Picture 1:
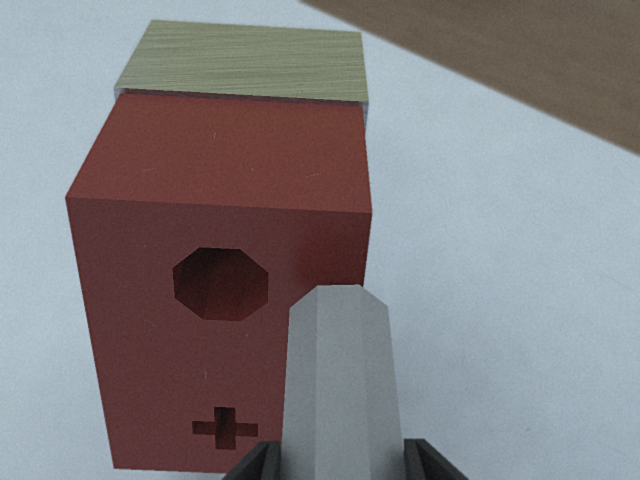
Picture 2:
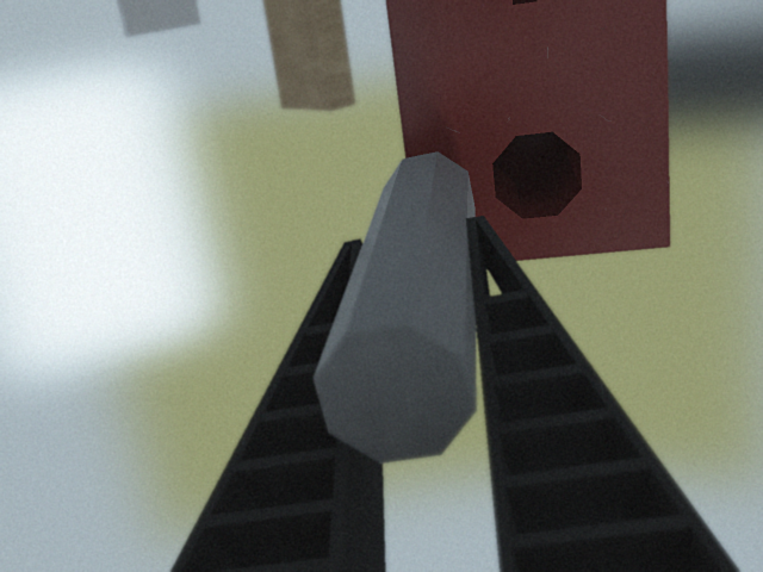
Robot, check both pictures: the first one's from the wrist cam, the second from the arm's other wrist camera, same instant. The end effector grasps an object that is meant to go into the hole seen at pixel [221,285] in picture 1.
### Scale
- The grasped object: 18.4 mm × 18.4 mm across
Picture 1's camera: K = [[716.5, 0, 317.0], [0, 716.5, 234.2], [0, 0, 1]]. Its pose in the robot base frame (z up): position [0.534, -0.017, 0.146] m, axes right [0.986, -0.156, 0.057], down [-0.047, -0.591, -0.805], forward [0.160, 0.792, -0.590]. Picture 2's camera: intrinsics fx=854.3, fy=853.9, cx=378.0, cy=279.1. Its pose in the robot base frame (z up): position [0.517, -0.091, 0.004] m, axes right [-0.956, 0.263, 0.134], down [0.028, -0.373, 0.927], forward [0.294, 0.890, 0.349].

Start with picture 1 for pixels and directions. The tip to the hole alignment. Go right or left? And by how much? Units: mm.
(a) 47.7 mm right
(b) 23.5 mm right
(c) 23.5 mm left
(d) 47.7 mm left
c
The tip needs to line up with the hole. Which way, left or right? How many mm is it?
23.5 mm left
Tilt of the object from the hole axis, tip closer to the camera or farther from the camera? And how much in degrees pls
0°
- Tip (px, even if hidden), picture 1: (339, 320)
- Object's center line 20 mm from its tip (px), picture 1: (340, 401)
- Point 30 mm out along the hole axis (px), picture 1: (199, 403)
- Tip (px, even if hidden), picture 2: (428, 196)
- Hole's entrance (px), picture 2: (537, 176)
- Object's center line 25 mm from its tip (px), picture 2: (422, 232)
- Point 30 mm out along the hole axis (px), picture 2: (548, 216)
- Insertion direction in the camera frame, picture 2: [0.10, -0.36, 0.93]
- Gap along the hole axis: 8.1 mm
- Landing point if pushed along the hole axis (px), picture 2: (430, 186)
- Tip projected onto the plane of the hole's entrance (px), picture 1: (338, 292)
